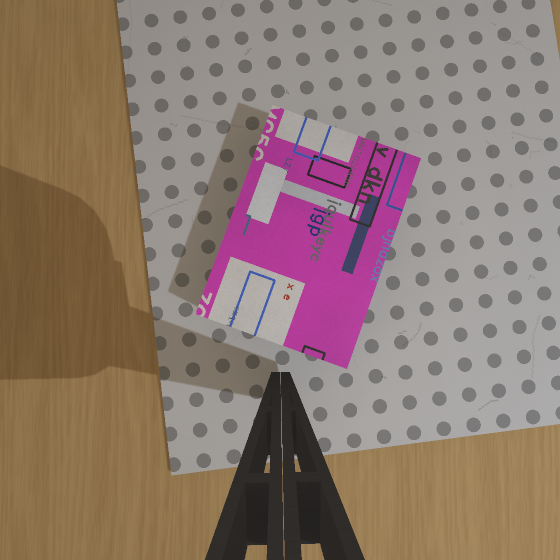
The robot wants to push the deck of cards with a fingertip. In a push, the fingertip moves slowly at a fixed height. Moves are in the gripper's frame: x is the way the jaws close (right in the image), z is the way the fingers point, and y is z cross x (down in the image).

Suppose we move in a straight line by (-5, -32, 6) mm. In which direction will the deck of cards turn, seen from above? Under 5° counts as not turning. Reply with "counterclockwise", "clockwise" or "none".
clockwise

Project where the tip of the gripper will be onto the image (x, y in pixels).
(267, 314)

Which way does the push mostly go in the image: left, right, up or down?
up

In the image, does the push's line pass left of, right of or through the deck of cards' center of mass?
Left of it
